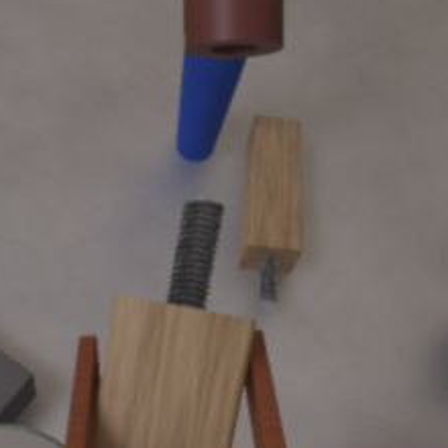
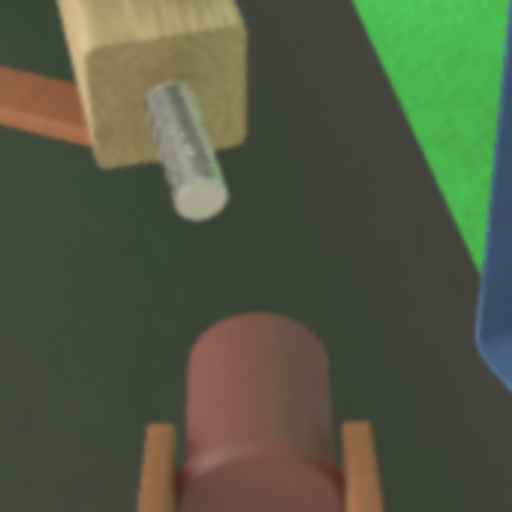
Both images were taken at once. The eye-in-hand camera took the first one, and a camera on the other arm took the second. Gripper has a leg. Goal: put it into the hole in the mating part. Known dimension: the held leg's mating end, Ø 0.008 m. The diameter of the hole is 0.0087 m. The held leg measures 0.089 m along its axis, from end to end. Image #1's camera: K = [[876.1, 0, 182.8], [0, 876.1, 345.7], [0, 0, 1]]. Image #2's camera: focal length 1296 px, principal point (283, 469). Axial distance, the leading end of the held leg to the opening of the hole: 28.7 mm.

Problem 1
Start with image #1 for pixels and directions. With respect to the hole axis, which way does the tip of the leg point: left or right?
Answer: right

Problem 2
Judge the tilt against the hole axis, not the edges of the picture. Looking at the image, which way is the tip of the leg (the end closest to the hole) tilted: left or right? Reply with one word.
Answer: right

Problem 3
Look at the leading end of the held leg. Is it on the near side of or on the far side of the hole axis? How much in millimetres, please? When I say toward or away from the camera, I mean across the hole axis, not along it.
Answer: near side, 8.3 mm

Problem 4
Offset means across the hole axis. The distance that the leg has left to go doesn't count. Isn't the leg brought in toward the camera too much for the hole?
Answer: Yes

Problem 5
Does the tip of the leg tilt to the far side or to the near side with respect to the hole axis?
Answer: far side

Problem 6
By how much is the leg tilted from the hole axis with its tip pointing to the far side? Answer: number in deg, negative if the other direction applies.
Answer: 15.4
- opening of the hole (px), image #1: (234, 49)
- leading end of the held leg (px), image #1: (204, 203)
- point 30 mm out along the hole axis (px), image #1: (237, 209)
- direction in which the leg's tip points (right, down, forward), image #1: [0.18, -0.98, 0.11]
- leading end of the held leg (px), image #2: (202, 201)
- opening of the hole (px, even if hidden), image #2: (258, 367)
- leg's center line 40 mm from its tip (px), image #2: (143, 20)
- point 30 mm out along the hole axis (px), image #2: (256, 233)
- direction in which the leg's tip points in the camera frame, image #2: [0.27, 0.83, -0.49]
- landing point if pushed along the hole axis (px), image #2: (197, 330)
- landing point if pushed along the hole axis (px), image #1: (200, 42)

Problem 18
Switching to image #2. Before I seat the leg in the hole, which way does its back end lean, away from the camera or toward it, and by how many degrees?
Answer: Toward the camera, by 12.2 degrees.

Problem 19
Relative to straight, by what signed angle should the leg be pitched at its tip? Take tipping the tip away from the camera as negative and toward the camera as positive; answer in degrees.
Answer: +12.2°

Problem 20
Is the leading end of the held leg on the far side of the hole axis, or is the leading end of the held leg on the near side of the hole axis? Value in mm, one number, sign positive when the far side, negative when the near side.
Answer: -6.4

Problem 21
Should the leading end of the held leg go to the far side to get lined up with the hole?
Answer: yes
